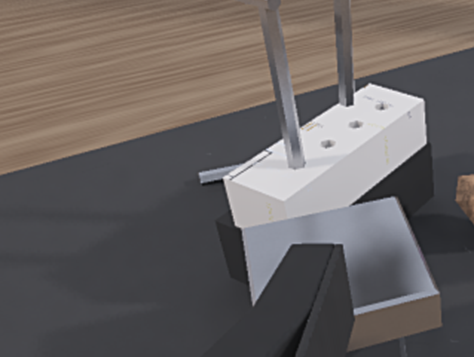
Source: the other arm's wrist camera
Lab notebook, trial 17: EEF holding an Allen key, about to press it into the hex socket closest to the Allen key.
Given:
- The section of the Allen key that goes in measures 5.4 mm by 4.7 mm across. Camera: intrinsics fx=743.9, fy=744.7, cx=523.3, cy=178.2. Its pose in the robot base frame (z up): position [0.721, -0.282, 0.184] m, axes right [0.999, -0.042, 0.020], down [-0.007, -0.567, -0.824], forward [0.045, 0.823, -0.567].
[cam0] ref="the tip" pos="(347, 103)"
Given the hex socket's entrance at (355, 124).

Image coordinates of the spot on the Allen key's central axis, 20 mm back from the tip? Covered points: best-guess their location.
(344, 49)
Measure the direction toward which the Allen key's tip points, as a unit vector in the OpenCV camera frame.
[-0.10, 0.79, 0.60]
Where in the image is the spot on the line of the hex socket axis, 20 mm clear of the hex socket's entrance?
(349, 71)
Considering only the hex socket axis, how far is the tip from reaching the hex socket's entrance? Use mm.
9.4 mm
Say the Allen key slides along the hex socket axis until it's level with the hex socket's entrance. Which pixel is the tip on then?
(350, 128)
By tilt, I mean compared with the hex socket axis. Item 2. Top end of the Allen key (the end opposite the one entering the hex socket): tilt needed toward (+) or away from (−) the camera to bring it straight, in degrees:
-3.5°
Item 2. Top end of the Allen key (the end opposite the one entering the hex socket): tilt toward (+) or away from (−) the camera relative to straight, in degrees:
3.5°
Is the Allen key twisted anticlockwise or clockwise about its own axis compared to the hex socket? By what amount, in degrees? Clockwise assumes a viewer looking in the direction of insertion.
Can't tell exactly from this view: somewhere between 22.0° clockwise and 20.0° anticlockwise. I'd look again from closer, or from another side.
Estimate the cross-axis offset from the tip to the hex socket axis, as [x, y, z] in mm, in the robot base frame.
[1.4, 2.4, 0.0]
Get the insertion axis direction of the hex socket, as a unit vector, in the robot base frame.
[0.00, 0.00, -1.00]
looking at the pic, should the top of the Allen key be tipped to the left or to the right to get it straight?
left
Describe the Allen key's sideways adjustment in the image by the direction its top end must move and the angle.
Left, 3.7°
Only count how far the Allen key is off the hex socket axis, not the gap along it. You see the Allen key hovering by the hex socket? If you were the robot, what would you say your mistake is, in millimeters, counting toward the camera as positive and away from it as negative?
+2.0 mm
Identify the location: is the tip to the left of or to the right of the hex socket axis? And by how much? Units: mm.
Left, 1.9 mm
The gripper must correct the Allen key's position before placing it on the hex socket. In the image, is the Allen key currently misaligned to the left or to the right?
To the left
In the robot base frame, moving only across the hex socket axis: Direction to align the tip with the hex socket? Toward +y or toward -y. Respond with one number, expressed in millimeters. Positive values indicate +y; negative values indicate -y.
+2.4
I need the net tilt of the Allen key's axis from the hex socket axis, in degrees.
5.1°
